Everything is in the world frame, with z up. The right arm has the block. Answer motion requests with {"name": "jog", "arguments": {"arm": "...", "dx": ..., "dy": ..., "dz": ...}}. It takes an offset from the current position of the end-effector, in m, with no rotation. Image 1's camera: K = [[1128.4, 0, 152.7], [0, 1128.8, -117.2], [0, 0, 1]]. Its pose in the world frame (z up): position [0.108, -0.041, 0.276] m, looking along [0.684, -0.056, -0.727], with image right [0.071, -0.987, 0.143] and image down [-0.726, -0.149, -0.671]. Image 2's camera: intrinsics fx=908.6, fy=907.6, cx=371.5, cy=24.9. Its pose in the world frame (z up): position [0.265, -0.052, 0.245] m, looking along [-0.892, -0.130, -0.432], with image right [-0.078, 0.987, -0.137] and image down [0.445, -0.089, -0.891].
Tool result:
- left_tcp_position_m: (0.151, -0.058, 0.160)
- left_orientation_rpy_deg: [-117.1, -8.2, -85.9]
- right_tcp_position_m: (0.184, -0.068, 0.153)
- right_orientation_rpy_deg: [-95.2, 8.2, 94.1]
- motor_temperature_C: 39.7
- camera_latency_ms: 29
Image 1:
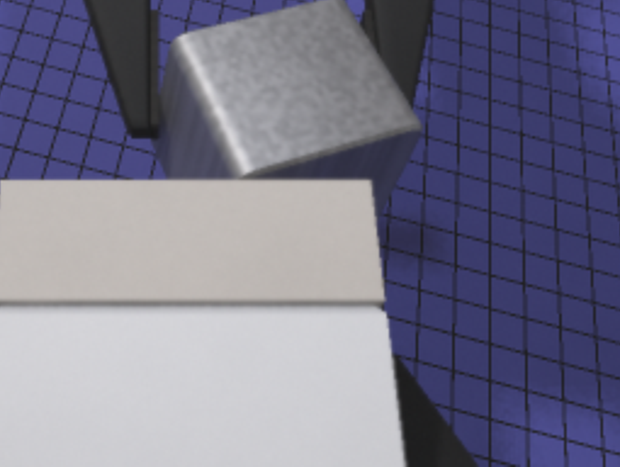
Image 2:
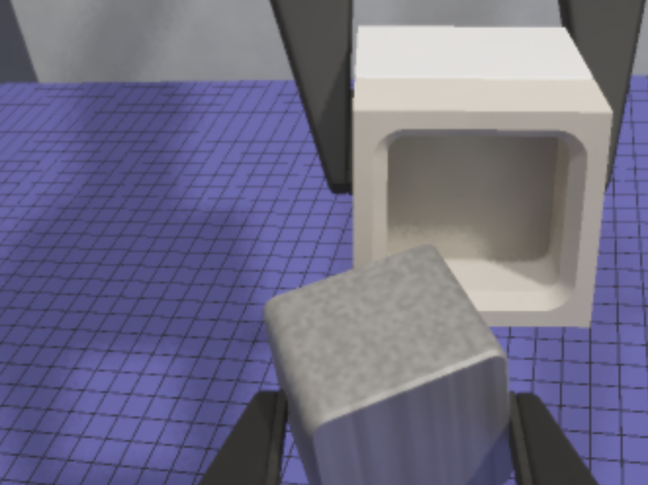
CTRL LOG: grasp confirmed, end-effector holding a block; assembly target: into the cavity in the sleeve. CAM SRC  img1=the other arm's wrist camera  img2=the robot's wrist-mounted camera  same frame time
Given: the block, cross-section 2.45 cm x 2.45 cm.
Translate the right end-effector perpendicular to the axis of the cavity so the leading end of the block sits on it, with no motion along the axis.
{"name": "jog", "arguments": {"arm": "right", "dx": -0.003, "dy": 0.018, "dz": 0.010}}
